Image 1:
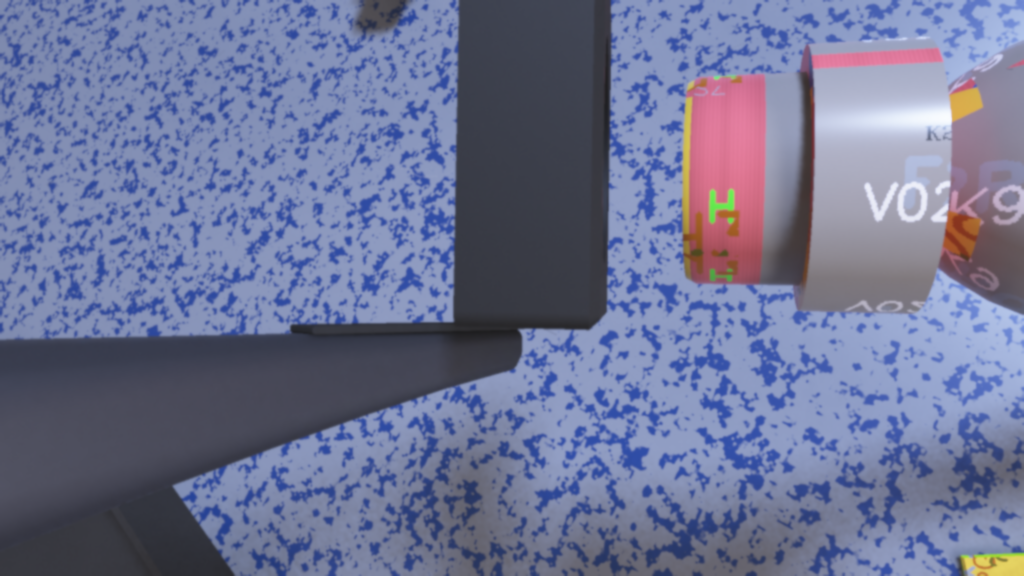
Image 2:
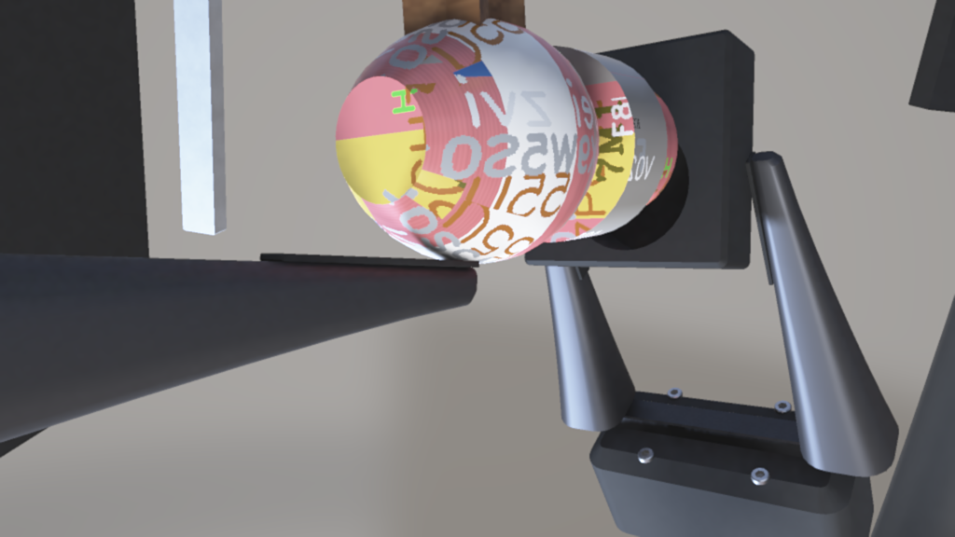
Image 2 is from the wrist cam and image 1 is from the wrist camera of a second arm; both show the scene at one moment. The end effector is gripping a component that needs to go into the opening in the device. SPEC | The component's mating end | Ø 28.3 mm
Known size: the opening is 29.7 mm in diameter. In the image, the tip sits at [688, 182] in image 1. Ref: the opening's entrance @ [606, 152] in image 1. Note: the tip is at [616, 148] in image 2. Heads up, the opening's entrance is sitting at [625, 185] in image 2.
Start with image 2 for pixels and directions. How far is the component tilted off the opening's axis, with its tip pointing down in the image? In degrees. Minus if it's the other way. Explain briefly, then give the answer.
Tip at [616, 148]
50 mm back along its center line: [473, 144]
If it were straight, that would be at [471, 100]
The difference has a component of 41.0 px down in the image
At about 6.45 px/mm, that's 41.0 / 6.45 = 6.4 mm
Its back end leans asin(6.4 / 50) = 7° that way, so its tip points up in the image
Answer: -7
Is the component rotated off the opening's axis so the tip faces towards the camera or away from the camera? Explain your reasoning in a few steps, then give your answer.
If it were straight, the component would be seen about 28° from end-on
It's seen about 26° from end-on
Its back end leans 28 - 26 = 2° towards the camera, so its tip points away from the camera
Answer: Away
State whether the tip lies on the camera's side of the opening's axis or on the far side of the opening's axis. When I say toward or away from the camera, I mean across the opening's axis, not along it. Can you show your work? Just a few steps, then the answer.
Image 2: tip at [616, 148], opening at [625, 185]
Image 1: tip at [688, 182], opening at [606, 152]
Let g be the gap along the axis, d the offset away from image 2's camera, and s the offset downward in image 2
s ≈ -7.1 mm
In image 2 it looks 4.0 mm out along the axis: 0.45 g + 0.89 d + 0.04 s = 4.0
In image 1 it looks 11.4 mm out along the axis: 1.0 g + 0.01 d - 0.02 s = 11.4
Solving: g = 11.3 mm, d = -0.9 mm
Answer: Camera's side
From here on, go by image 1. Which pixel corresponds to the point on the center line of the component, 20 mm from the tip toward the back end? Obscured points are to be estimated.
[842, 179]
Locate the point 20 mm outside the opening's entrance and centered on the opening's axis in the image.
[761, 151]
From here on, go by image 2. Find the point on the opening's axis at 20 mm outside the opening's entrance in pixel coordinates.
[582, 174]
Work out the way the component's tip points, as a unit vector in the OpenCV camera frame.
[0.60, -0.12, 0.79]
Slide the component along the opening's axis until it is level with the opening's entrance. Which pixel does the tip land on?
[639, 155]
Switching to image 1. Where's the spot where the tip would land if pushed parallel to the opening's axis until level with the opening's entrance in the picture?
[606, 182]
